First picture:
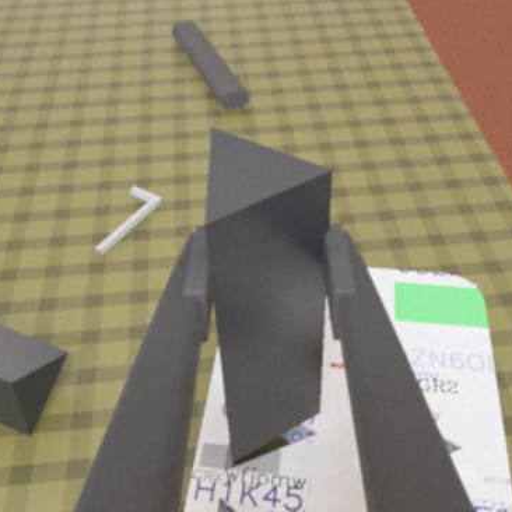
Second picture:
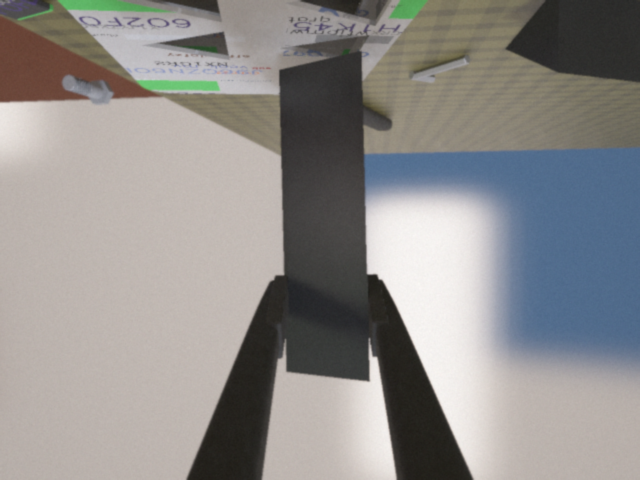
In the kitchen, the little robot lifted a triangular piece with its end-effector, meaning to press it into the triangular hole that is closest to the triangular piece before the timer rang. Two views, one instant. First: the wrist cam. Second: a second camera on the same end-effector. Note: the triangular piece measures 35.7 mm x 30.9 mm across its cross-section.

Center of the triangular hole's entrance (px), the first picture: (260, 427)
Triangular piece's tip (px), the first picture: (262, 414)
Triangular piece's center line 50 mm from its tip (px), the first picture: (257, 330)
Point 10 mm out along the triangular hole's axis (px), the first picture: (260, 411)
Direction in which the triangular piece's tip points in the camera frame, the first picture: [0.03, 0.73, 0.68]
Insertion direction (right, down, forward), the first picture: [0.02, 0.78, 0.63]
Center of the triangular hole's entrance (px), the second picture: (333, 49)
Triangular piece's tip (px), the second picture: (332, 68)
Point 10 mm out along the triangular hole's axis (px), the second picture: (333, 75)
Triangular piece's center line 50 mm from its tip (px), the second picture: (335, 196)
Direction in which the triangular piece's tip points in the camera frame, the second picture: [-0.02, -1.00, 0.01]
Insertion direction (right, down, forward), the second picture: [-0.01, -1.00, -0.06]
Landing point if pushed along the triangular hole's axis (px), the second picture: (331, 50)
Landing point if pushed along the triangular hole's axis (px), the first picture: (262, 425)
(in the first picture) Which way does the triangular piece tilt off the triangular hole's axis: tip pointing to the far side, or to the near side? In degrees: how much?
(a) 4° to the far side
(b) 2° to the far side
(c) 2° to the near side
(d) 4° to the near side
a
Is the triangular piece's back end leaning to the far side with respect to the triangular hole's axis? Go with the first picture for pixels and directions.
No
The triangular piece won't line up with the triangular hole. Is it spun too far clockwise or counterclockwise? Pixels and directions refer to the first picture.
It's spun 7° too far counterclockwise.
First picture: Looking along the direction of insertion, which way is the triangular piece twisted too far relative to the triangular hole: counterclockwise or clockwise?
counterclockwise
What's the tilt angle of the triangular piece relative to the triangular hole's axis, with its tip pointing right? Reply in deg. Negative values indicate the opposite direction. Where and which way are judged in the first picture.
1
